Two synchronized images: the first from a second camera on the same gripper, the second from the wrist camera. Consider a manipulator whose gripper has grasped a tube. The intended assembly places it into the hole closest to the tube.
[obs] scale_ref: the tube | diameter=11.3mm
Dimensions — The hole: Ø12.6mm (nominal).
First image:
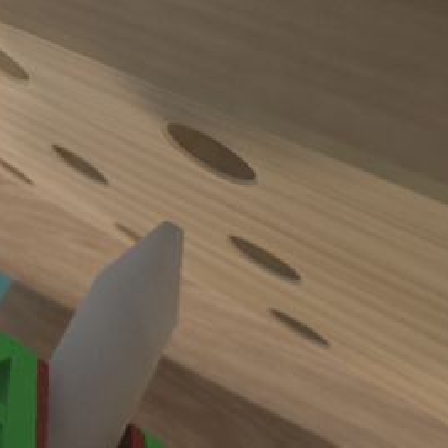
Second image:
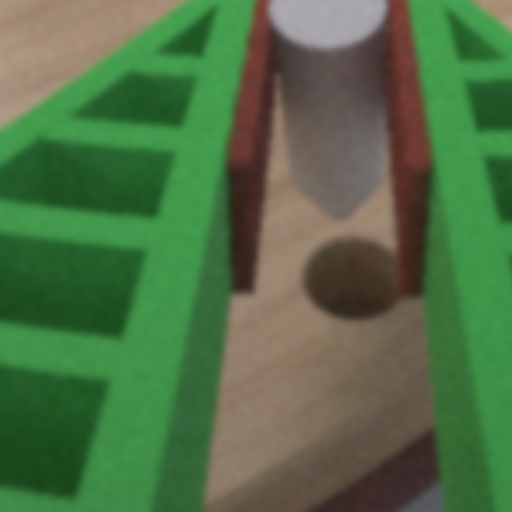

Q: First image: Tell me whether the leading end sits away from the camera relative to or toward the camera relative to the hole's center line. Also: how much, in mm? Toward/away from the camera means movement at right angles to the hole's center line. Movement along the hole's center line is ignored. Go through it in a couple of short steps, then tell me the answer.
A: The first image: leading end at (174, 226), hole at (208, 154)
The second image: leading end at (339, 212), hole at (354, 277)
Let g be the gap along the axis, d the offset away from the first image's camera, and s the offset to the right in the first image
s ≈ 0.8 mm
In the first image it looks 10.0 mm out along the axis: 0.96 g + 0.28 d = 10.0
In the second image it looks 8.3 mm out along the axis: 0.49 g + 0.83 d - 0.27 s = 8.3
Solving: g = 9.0 mm, d = 5.0 mm
So: 5.0 mm away
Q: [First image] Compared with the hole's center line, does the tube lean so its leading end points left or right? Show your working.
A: Leading end at (174, 226)
20 mm back along its center line: (96, 375)
If it were straight, that would be at (90, 371)
The difference has a component of 7.7 px right
At about 8.72 px/mm, that's 7.7 / 8.72 = 0.9 mm
Its tail end leans asin(0.9 / 20) = 3° that way, so its leading end points left
So: Left
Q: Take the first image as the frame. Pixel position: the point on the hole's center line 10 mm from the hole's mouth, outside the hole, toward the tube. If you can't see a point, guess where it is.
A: (168, 223)
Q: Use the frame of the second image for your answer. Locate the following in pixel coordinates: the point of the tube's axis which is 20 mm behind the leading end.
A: (334, 117)
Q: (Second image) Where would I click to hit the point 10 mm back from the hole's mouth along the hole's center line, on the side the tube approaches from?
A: (357, 238)
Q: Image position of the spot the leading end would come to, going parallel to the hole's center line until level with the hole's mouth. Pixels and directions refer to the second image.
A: (338, 248)
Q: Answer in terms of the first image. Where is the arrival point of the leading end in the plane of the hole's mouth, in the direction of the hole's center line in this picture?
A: (208, 167)
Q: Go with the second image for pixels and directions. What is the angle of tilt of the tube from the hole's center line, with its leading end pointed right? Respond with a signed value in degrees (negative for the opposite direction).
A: 3
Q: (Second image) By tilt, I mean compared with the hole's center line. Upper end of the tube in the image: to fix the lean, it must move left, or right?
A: right
